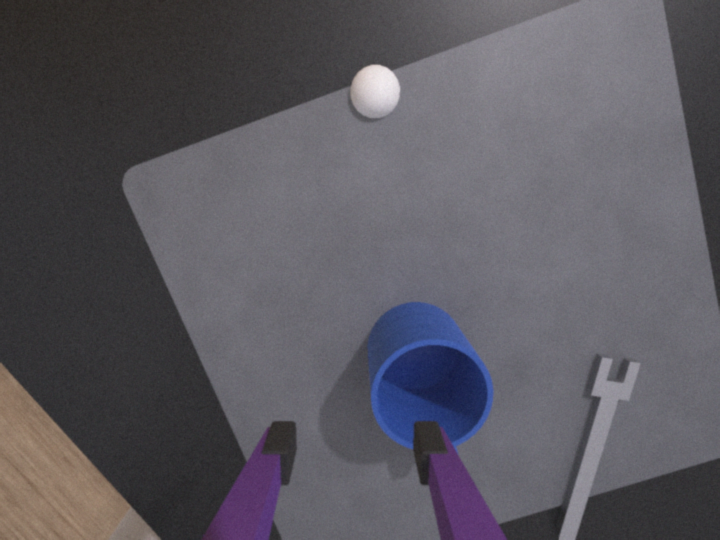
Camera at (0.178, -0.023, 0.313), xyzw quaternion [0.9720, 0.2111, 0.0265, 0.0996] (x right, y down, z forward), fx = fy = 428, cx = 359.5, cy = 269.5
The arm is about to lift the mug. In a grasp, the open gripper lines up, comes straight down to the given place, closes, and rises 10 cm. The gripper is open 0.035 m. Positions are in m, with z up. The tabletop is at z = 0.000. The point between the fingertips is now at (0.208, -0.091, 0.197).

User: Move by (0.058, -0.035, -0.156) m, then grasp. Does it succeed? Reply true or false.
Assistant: false

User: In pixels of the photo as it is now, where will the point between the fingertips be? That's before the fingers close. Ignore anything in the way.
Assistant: (410, 376)

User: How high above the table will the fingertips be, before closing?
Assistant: 0.042 m

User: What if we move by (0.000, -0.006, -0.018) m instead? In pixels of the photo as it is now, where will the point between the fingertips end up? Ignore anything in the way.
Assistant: (347, 420)

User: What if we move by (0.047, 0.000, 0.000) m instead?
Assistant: (493, 492)

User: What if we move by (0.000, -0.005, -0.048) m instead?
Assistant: (349, 378)

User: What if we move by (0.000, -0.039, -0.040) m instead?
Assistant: (316, 456)

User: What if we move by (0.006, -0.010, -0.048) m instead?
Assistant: (359, 394)

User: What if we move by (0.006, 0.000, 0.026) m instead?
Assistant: (376, 508)

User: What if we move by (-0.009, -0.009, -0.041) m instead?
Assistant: (324, 385)

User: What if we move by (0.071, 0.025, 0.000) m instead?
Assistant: (600, 453)
